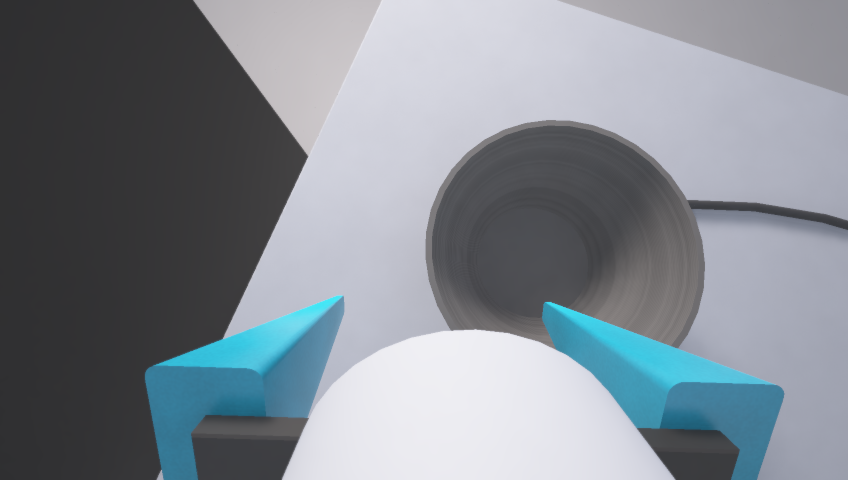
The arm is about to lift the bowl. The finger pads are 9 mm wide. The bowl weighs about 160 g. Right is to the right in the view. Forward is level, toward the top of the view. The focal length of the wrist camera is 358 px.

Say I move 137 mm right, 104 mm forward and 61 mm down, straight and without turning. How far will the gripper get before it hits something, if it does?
About 118 mm
